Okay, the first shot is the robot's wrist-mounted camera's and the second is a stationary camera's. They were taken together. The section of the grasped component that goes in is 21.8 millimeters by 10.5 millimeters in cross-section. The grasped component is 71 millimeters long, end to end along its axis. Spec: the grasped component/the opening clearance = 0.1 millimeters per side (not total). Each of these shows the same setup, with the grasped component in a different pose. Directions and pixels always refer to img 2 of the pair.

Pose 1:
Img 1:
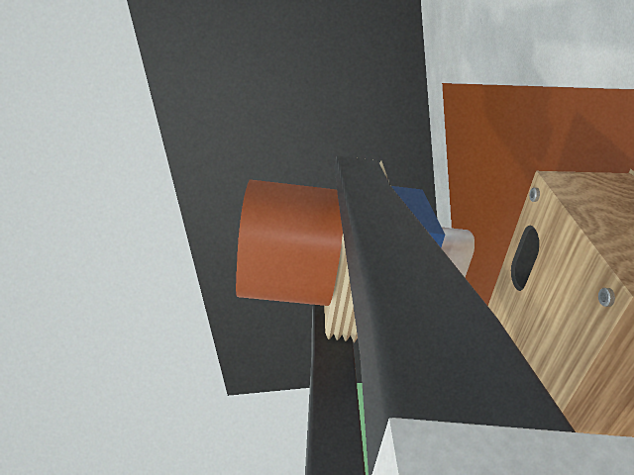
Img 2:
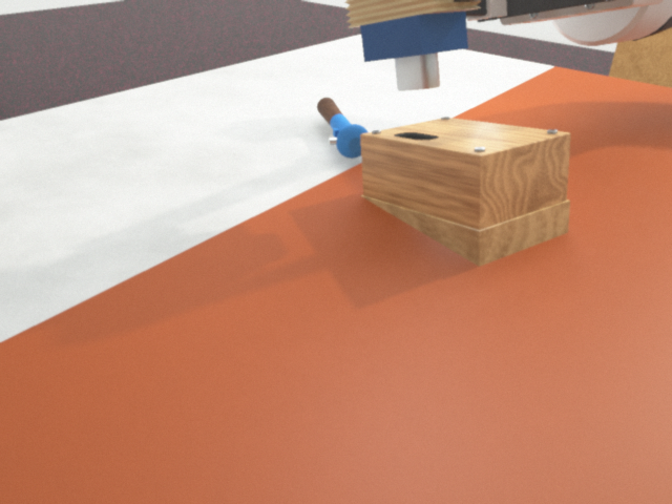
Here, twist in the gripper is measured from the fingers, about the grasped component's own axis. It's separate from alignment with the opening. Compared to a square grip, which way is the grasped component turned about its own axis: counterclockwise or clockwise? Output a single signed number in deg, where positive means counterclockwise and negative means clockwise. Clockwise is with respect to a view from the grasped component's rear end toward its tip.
0.0
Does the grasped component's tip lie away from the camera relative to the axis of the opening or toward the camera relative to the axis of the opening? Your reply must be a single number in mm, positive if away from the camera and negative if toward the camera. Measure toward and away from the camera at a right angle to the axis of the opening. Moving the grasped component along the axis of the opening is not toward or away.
+1
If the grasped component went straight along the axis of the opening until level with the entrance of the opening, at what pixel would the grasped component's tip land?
(419, 135)
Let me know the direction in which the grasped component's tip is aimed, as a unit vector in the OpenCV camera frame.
[0.13, 0.95, 0.28]

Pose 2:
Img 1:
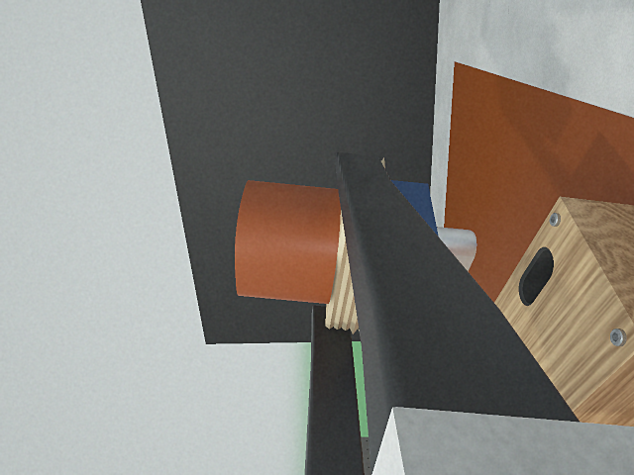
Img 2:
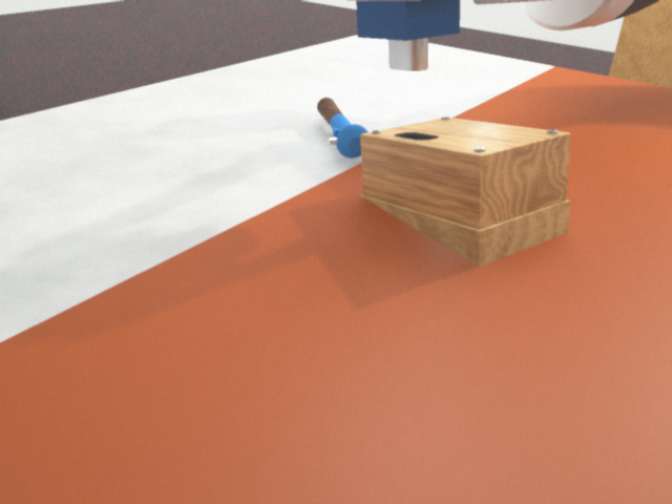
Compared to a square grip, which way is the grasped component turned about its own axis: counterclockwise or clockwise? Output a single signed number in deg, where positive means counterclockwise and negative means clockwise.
-14.8
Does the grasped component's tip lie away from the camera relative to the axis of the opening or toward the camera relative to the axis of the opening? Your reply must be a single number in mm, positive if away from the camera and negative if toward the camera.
+10
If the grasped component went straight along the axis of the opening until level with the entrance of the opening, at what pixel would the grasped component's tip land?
(410, 132)
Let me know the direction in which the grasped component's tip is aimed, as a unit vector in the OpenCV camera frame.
[0.06, 0.92, 0.39]

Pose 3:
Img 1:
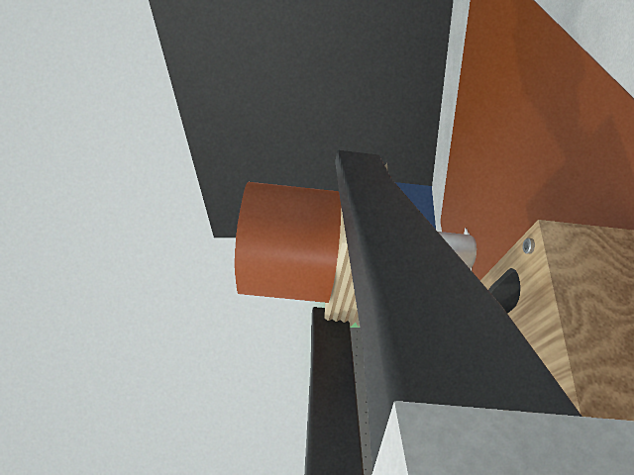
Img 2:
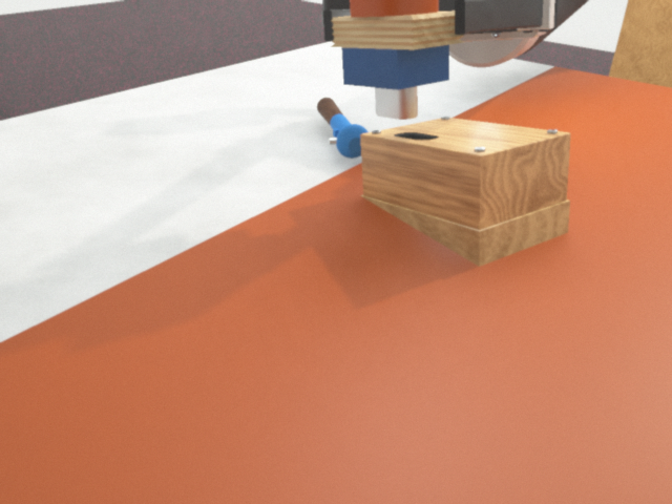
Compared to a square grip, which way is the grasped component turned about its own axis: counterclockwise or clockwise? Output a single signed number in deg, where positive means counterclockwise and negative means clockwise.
-25.8
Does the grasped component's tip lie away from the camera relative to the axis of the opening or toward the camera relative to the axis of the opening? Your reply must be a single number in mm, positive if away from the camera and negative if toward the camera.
-7
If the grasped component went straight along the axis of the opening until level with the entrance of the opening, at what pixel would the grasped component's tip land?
(397, 140)
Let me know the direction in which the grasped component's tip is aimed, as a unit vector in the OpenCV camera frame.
[0.06, 0.93, 0.37]

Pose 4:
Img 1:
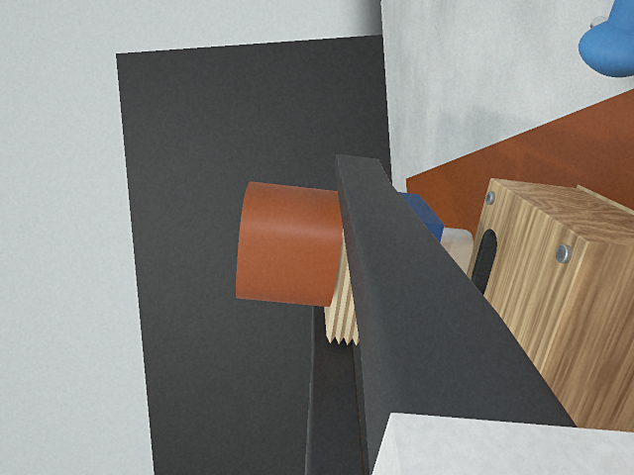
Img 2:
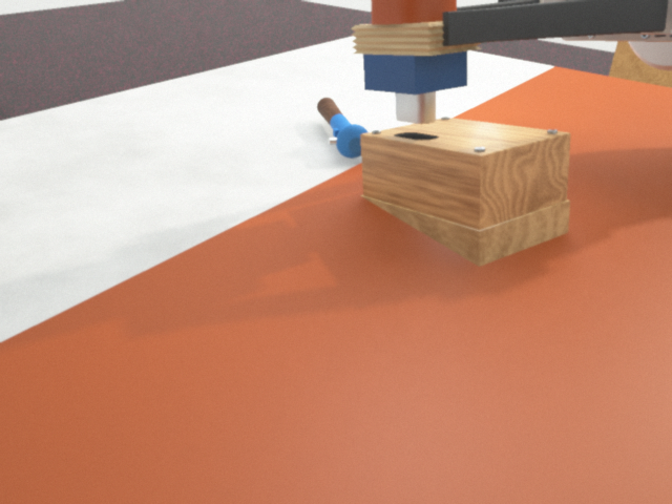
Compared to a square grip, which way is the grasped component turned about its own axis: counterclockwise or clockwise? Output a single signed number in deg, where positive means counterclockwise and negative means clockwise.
+8.4
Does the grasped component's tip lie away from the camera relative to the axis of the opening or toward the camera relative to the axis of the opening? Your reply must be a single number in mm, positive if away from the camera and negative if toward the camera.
0
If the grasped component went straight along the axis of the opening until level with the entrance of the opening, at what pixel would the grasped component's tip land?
(416, 136)
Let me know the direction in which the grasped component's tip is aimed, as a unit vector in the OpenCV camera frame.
[0.06, 0.93, 0.35]

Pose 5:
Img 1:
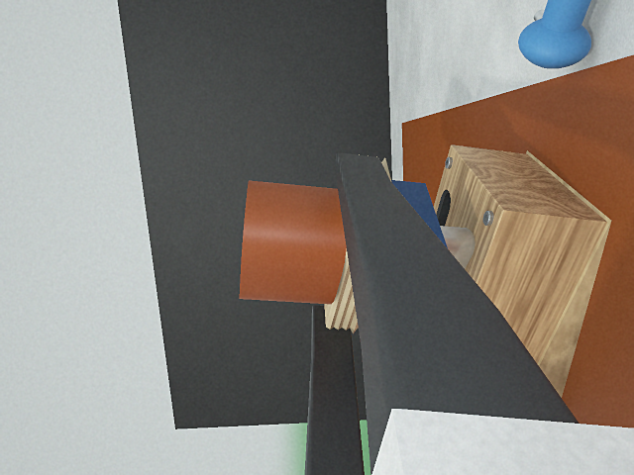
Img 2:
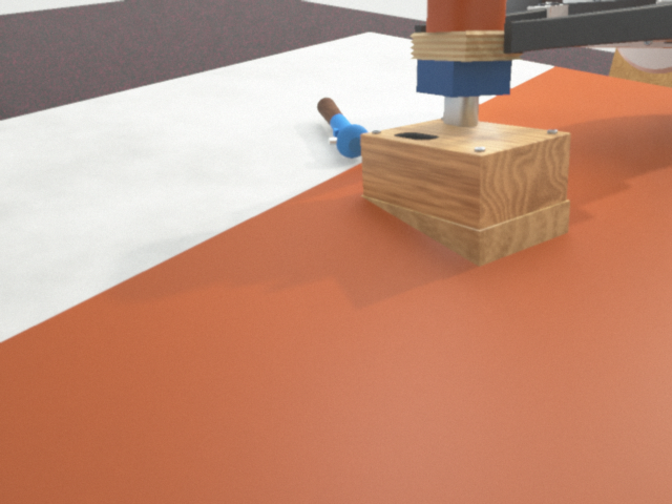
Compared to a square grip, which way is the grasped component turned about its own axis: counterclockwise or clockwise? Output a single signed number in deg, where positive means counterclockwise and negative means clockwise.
-14.1
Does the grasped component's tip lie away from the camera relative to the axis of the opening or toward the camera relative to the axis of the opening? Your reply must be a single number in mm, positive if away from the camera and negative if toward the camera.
+22
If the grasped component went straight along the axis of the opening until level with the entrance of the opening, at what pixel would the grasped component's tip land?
(460, 125)
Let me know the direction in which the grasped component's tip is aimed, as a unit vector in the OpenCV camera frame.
[0.01, 0.95, 0.31]

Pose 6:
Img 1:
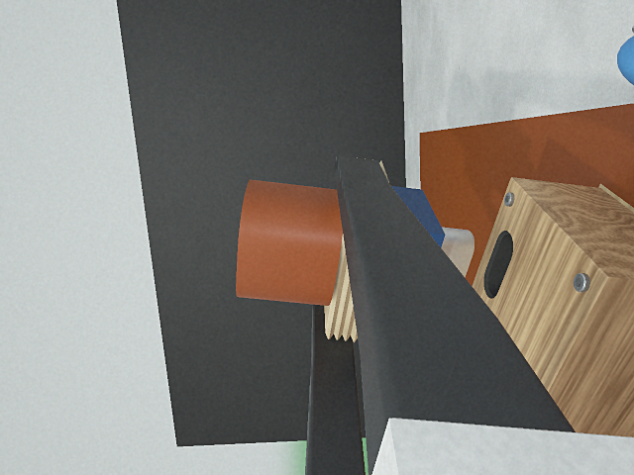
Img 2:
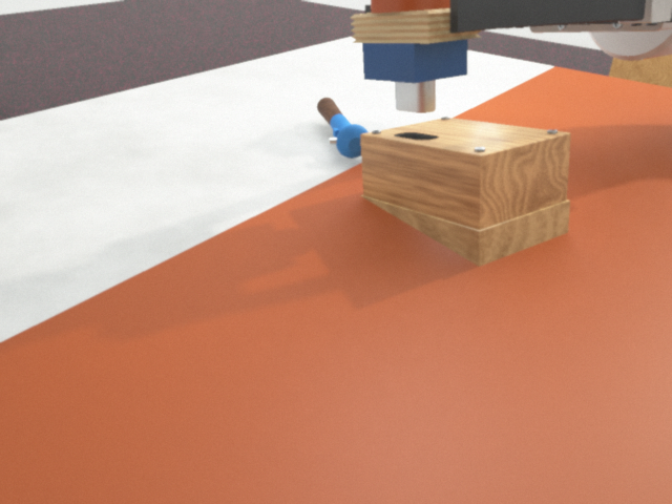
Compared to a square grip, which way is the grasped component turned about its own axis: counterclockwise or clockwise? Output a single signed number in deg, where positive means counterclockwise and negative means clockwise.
0.0
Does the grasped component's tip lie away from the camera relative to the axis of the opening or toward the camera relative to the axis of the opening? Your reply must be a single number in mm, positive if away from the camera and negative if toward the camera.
0
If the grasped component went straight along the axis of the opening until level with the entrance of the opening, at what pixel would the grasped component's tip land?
(416, 136)
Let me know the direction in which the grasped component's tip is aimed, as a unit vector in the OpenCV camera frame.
[0.06, 0.93, 0.35]
